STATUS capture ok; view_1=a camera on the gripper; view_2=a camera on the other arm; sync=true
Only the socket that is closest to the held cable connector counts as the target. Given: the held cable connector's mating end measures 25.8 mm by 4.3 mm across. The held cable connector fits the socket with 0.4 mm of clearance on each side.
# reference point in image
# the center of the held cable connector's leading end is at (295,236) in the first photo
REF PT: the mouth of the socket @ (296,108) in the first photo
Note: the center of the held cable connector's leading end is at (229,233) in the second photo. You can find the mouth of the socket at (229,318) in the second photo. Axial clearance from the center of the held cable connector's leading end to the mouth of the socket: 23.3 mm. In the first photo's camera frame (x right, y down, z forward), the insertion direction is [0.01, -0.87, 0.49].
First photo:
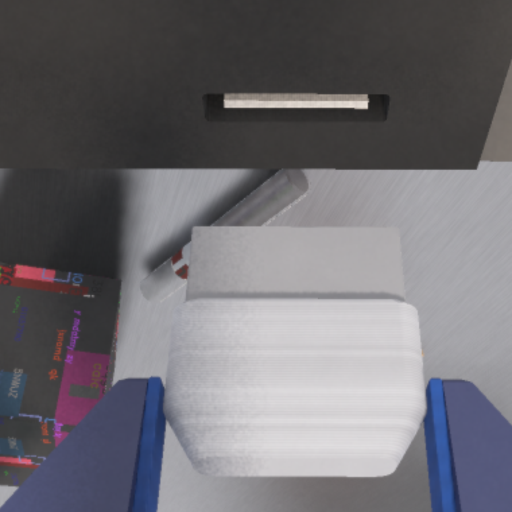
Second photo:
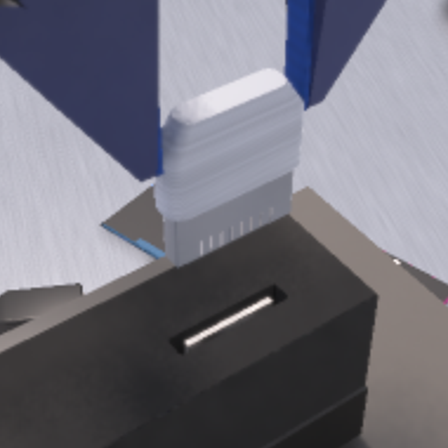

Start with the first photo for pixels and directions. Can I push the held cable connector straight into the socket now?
Yes. It's lined up and straight, so guide it straight in.
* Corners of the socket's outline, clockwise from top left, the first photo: (201,93), (390,94), (386,122), (205,121)
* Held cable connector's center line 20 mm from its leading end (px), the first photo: (295,375)
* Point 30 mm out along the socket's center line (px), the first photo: (295,279)
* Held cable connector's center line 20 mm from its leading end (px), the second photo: (229,148)
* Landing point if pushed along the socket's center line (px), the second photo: (229,318)
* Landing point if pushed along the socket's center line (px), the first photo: (296,108)
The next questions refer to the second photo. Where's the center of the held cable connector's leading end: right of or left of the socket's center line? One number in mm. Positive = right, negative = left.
0.0
